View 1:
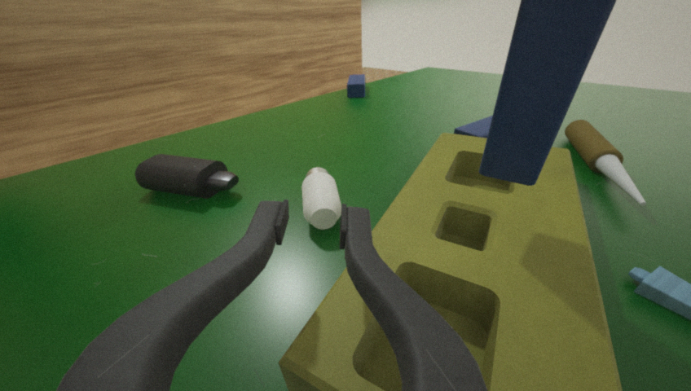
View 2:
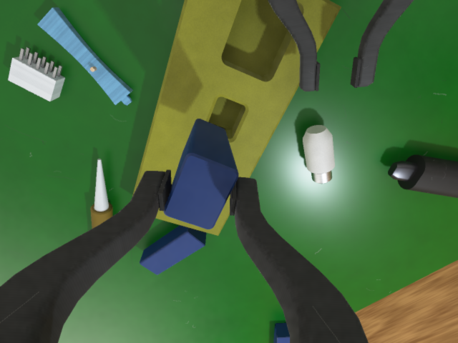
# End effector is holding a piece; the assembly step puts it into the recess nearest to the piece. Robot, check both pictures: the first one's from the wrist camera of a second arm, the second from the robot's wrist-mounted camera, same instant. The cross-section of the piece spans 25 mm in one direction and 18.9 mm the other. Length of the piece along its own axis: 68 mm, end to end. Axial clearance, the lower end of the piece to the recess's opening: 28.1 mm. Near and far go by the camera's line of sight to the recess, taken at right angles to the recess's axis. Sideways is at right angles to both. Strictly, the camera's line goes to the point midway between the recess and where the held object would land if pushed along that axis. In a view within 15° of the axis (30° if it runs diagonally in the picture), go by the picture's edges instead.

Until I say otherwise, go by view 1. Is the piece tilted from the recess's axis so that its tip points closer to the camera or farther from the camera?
farther

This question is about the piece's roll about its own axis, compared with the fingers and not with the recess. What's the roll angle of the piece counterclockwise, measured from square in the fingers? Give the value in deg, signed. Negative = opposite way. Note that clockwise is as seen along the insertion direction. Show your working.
Across its tip, its midline runs from x=486, y=157 to x=536, y=167
Square in the fingers, that would run from x=486, y=162 to x=535, y=162
So it's rolled about 19° clockwise
Answer: -19

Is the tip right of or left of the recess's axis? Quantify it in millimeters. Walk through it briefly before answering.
Tip at x=510, y=162, recess at x=464, y=223
Gap along the axis ≈ 28.1 mm
Pushed straight in, it lands at x=493, y=218
Its miss has a component of 26.0 px right
Scale that way ≈ 2.5 px/mm
Offset = 26.0 / 2.5 = 10.4 mm
Answer: right, 10.4 mm

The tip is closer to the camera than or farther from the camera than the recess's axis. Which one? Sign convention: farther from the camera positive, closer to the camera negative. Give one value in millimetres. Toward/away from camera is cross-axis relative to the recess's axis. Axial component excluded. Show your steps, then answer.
View 1: tip at x=510, y=162, recess at x=464, y=223
View 2: tip at x=203, y=142, recess at x=225, y=119
Let g be the gap along the axis, d the offset away from view 1's camera, and s the offset to the right in view 1
s ≈ 10.4 mm
In view 1 it looks 27.3 mm out along the axis: 0.8 g + 0.6 d - 0.03 s = 27.3
In view 2 it looks 13.4 mm out along the axis: 0.35 g + 0.87 d - 0.36 s = 13.4
Solving: g = 28.3 mm, d = 8.3 mm
Answer: 8.3
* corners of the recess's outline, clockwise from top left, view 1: x=448, y=201, x=493, y=212, x=486, y=249, x=434, y=234
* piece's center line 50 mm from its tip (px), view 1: x=560, y=14
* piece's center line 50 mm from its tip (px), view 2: x=201, y=174
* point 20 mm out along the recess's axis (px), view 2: x=225, y=131
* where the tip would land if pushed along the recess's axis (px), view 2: x=206, y=125
